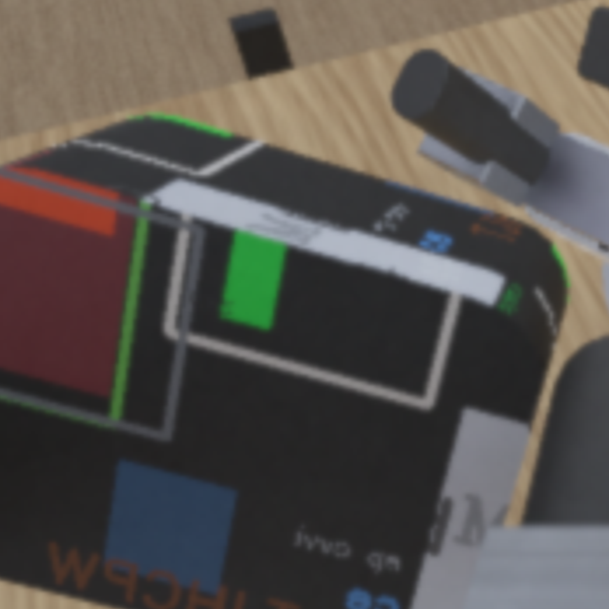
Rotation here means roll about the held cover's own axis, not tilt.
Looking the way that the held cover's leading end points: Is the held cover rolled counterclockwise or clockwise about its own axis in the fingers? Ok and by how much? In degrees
17° clockwise

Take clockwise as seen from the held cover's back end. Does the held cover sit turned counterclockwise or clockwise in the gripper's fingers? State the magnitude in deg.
17° clockwise

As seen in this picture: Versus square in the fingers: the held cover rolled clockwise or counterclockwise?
clockwise
